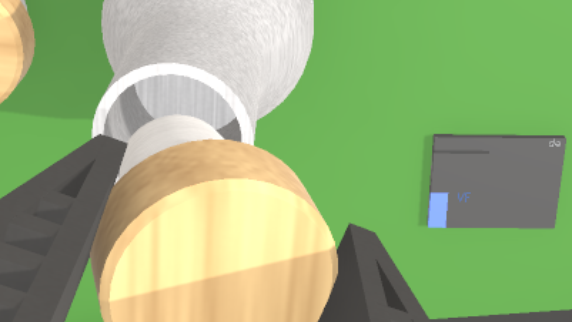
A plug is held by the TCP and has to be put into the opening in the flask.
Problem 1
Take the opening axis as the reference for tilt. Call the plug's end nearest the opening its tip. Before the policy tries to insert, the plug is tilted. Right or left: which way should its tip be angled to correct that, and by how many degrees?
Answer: Right, 17 degrees

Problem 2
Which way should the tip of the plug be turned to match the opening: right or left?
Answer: Right

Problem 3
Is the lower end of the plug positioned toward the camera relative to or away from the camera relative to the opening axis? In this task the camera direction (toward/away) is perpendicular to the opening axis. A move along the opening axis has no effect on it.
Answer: Toward

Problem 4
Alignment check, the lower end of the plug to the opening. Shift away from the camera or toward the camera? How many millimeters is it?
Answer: Away, 1 mm

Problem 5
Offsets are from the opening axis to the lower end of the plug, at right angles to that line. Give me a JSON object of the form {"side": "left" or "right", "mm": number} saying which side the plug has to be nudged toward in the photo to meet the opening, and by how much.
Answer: {"side": "left", "mm": 1}
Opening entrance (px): x=172, y=141
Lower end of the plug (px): x=174, y=164
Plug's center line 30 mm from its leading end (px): x=219, y=278
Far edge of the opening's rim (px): x=155, y=201
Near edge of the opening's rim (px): x=191, y=77
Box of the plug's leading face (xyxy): [120, 115, 227, 212]
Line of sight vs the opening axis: 22°
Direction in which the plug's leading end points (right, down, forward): [-0.28, -0.52, 0.81]
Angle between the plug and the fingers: 17°
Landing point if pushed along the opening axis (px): x=182, y=137
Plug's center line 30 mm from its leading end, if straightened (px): x=146, y=261
